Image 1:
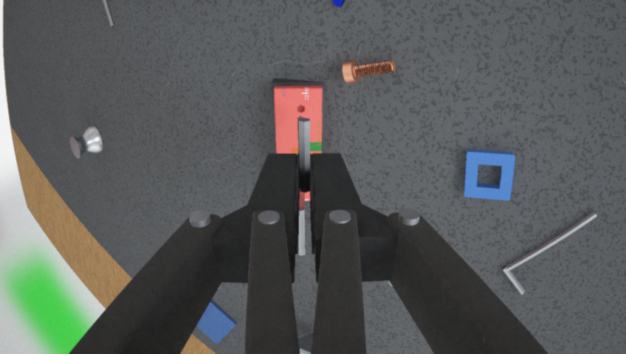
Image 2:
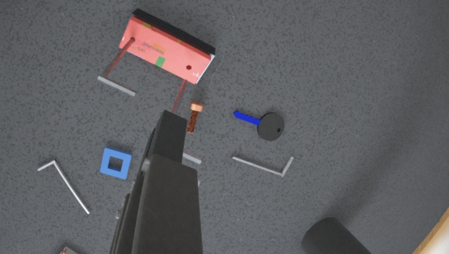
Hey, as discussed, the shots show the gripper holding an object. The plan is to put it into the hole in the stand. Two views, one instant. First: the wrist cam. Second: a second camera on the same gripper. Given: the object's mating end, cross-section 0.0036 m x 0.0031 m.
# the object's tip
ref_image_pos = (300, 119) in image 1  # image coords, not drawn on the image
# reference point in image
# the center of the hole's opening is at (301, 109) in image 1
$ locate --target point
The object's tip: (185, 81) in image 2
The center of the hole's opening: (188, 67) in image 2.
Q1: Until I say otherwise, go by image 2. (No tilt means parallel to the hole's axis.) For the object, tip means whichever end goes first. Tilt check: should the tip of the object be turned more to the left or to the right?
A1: left
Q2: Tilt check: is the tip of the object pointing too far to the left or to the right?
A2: right
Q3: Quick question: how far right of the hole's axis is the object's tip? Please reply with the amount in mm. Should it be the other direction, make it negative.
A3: 0
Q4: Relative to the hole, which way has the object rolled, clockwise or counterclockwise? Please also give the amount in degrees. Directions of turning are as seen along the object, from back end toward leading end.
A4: Hard to tell from this view: probably between 26° clockwise and 9° counterclockwise. A closer look or another angle would help.
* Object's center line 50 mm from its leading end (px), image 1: (303, 169)
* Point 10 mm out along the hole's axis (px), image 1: (300, 114)
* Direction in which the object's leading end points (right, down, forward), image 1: [-0.05, -0.48, 0.87]
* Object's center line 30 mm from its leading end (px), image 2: (176, 107)
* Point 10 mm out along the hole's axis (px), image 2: (187, 74)
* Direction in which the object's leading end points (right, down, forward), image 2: [0.06, -0.65, 0.75]
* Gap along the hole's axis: 20 mm
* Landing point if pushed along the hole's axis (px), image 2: (189, 67)
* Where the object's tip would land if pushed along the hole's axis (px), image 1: (301, 108)
